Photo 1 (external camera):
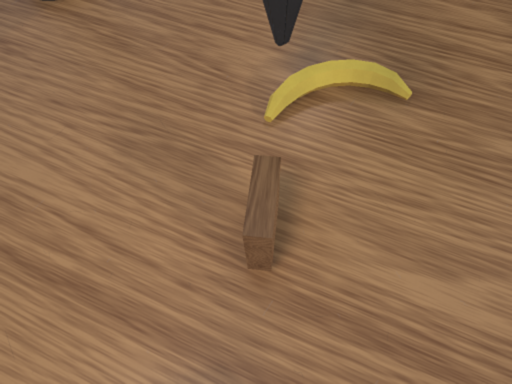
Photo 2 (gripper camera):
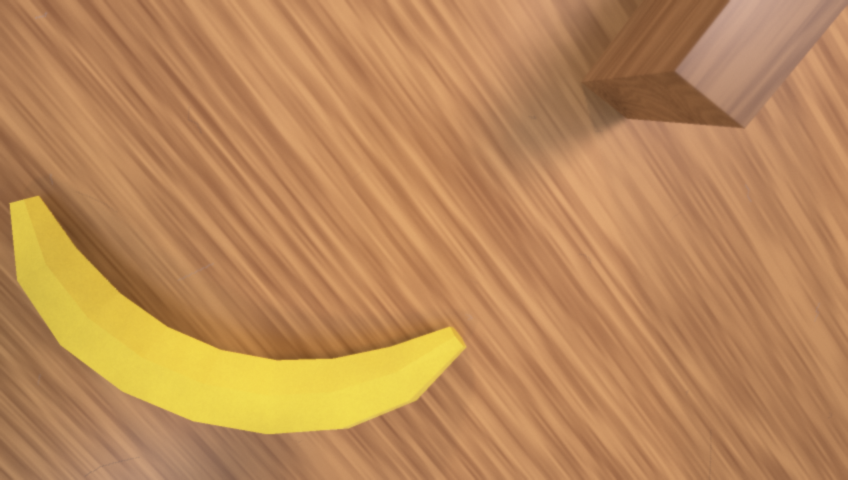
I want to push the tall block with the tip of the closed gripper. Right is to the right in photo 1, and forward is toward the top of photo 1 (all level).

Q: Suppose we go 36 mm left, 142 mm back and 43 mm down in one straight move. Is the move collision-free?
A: No.
